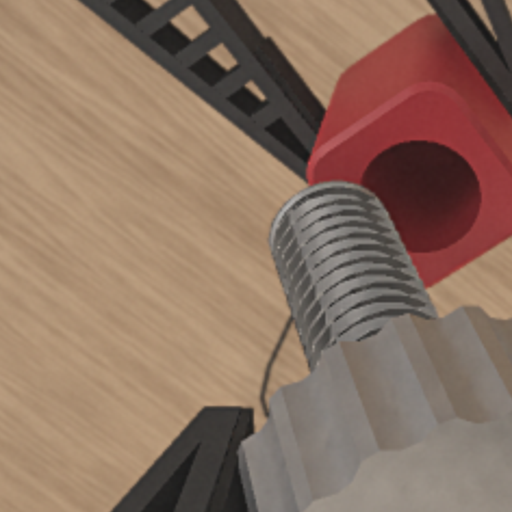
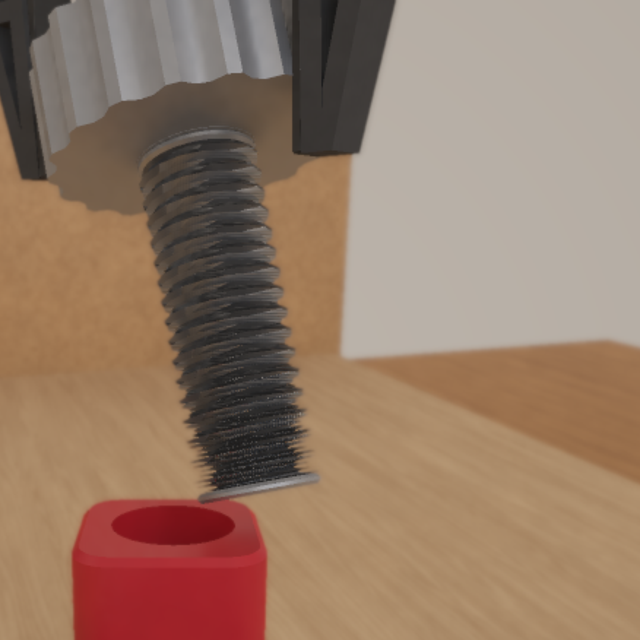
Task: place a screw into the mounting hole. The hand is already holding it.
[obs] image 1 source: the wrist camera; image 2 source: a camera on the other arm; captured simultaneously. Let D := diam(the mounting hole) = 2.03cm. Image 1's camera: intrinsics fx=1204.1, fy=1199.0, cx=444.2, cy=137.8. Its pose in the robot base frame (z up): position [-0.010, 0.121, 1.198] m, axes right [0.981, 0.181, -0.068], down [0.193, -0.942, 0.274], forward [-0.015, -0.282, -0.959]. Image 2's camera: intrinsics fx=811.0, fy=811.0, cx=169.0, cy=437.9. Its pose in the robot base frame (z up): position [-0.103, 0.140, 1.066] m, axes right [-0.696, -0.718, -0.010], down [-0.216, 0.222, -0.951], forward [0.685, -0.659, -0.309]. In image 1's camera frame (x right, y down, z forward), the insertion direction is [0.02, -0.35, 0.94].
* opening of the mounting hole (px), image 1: [419, 197]
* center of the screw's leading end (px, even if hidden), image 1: [328, 230]
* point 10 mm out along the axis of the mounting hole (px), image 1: [417, 222]
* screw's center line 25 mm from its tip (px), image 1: [366, 323]
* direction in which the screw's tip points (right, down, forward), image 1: [-0.30, -0.46, 0.84]
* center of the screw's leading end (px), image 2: [259, 493]
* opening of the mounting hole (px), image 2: [173, 523]
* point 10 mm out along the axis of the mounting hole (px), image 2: [173, 464]
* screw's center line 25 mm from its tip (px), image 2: [229, 337]
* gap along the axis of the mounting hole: 6.9 mm
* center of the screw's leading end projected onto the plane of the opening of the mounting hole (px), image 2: [258, 536]
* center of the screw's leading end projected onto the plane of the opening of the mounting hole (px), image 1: [333, 213]
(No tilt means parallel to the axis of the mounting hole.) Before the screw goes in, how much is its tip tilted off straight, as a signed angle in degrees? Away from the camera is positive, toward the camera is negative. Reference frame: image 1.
-5°
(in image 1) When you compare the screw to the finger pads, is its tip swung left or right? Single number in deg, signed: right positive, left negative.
-18
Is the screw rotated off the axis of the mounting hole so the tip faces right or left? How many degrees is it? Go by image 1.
20° left
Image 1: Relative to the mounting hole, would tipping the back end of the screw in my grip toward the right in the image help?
No
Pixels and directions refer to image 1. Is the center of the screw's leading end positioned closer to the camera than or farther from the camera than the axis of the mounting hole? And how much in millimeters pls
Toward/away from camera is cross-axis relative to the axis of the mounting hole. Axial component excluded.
5.6 mm farther
